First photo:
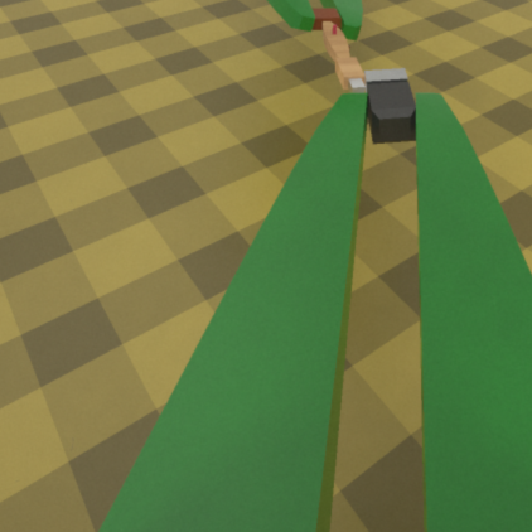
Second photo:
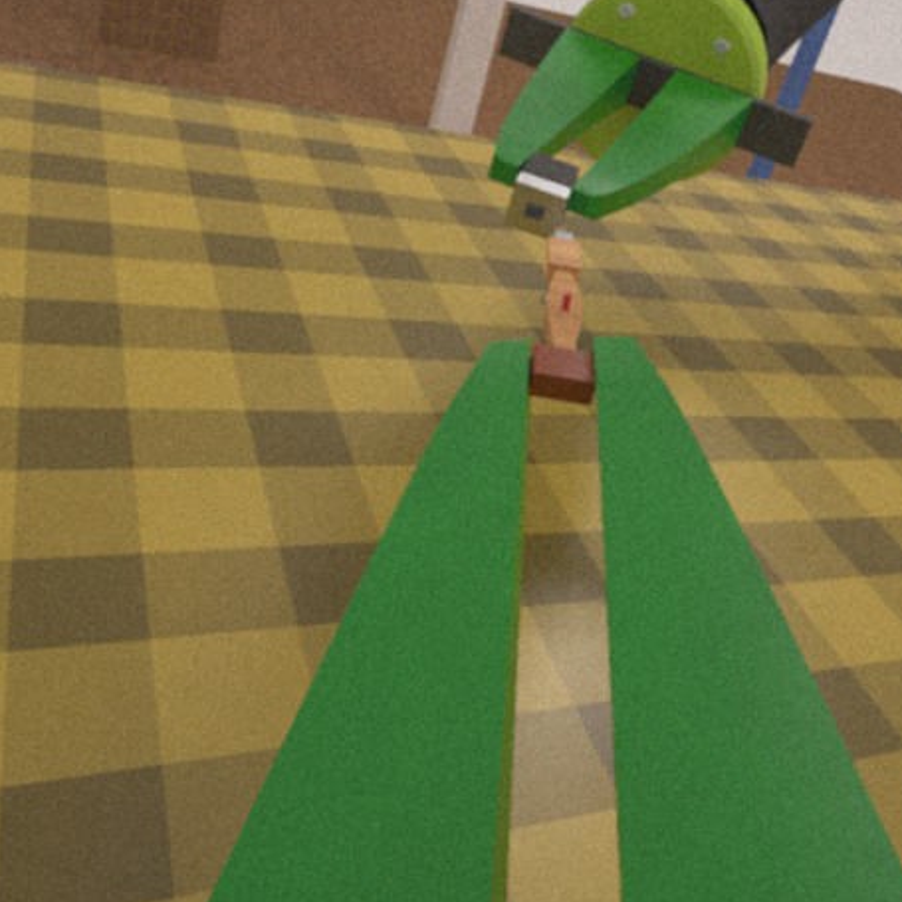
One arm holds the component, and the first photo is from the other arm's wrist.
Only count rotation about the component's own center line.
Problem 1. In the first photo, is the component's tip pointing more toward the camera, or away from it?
Toward
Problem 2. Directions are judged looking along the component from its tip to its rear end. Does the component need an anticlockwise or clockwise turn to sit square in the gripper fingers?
Clockwise
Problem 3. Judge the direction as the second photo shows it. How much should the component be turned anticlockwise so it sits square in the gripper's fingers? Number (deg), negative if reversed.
14
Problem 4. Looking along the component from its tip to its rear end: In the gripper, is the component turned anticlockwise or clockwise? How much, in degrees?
Anticlockwise, 14 degrees
